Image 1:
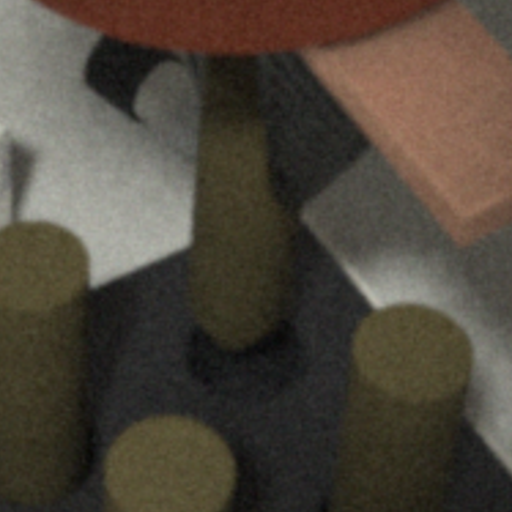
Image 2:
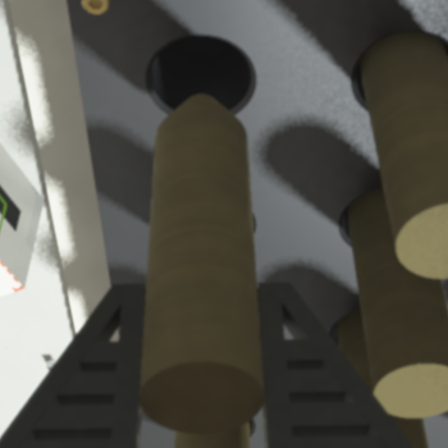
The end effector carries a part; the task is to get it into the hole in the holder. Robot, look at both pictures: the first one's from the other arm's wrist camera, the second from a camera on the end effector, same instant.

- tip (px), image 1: (233, 335)
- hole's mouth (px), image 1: (245, 347)
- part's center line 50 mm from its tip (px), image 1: (255, 127)
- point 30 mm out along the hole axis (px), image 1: (256, 228)
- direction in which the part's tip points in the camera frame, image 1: [-0.06, 0.78, 0.62]
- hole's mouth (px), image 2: (201, 80)
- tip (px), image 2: (201, 107)
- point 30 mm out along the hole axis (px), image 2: (197, 185)
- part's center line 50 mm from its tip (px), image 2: (201, 311)
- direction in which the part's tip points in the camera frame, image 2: [-0.02, -0.64, 0.77]
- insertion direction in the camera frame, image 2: [0.00, -0.64, 0.77]
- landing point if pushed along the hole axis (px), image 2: (201, 92)
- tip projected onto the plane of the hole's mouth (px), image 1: (232, 353)

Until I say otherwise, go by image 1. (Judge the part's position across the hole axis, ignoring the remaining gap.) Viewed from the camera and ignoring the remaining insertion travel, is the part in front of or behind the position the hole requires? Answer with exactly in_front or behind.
in_front

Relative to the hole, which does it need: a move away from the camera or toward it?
away

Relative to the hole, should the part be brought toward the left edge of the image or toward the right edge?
It should be brought toward the right edge.

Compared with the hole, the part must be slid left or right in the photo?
Right

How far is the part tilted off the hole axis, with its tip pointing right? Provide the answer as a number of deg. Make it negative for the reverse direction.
-1

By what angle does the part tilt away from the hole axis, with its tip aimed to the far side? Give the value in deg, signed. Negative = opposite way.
1
